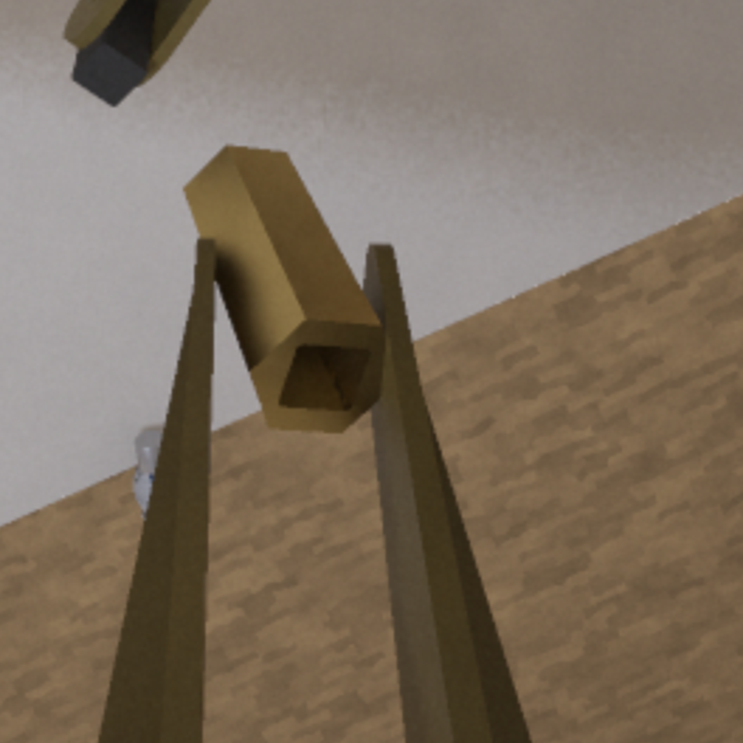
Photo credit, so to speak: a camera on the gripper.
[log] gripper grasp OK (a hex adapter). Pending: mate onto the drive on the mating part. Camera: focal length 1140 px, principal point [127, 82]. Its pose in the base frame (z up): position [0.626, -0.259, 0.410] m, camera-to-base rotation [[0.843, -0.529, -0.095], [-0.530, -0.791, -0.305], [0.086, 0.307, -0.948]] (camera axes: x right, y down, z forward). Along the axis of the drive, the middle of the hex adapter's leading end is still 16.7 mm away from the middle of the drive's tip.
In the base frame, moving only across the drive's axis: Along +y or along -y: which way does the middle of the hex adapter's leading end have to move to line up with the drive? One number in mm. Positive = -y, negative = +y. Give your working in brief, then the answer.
Move right ≈ -23.2 mm, along [0.80, -0.58, 0.15]
Move to the far side ≈ -9.2 mm, along [-0.53, -0.80, -0.28]
y: -23.2 × -0.58 + -9.2 × -0.8 = 20.8 mm
Answer: -20.8

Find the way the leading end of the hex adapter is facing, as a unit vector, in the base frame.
[0.02, 0.15, -0.99]

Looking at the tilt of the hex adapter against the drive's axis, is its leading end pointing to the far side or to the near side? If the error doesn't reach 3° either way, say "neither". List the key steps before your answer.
Leading end at [242, 194]
30 mm back along its center line: [294, 310]
If it were straight, that would be at [242, 334]
The difference has a component of 22.5 px to the near side
At about 5.32 px/mm, that's 22.5 / 5.32 = 4.2 mm
Its rear end leans asin(4.2 / 30) = 8° that way, so its leading end points to the far side
Answer: Far side

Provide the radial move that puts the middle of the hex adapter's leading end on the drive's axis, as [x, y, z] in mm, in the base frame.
[-13.6, 20.8, -1.0]

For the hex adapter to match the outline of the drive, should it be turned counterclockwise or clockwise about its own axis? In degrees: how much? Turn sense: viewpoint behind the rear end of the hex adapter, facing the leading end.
Clockwise, 25°

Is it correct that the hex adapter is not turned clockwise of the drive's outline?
Yes

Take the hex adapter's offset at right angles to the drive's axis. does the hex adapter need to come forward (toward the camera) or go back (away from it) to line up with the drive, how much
forward, 9.2 mm

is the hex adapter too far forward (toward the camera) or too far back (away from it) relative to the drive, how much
too far back, 9.2 mm

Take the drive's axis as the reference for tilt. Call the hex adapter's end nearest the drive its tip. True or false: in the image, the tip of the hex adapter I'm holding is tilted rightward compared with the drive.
False

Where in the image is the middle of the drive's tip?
[109, 75]

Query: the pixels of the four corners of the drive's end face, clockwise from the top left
[103, 41], [148, 73], [114, 108], [69, 78]

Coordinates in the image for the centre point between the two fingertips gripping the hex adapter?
[289, 264]

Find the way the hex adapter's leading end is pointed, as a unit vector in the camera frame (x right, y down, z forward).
[-0.14, -0.44, 0.89]

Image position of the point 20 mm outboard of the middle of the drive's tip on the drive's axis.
[96, 147]

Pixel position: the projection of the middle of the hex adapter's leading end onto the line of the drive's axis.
[98, 135]

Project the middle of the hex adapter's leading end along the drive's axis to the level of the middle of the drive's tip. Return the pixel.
[242, 132]
